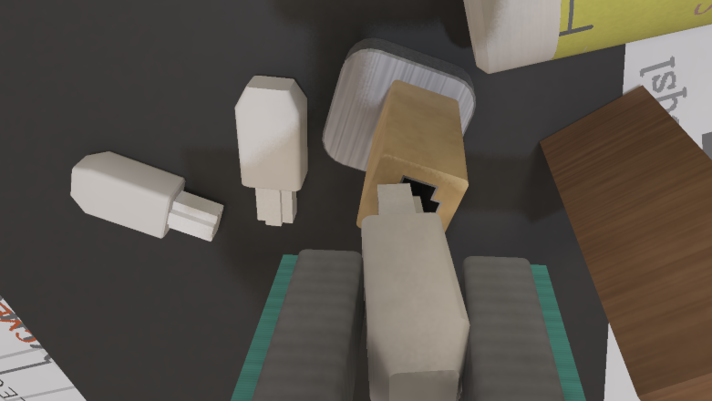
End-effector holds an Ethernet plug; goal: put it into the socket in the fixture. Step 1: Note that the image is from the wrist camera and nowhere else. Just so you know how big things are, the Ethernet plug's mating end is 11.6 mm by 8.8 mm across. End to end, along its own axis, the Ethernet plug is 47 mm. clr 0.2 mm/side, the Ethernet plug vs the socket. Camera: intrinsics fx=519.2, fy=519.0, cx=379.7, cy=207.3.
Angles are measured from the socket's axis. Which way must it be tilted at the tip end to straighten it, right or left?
right
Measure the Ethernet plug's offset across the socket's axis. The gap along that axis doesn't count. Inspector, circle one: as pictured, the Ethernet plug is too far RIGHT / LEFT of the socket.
Left
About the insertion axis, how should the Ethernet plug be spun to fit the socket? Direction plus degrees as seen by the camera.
CW 19°
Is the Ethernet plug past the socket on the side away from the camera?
No
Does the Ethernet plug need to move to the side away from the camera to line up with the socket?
Yes
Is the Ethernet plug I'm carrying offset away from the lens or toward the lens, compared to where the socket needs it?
It's offset toward the lens.
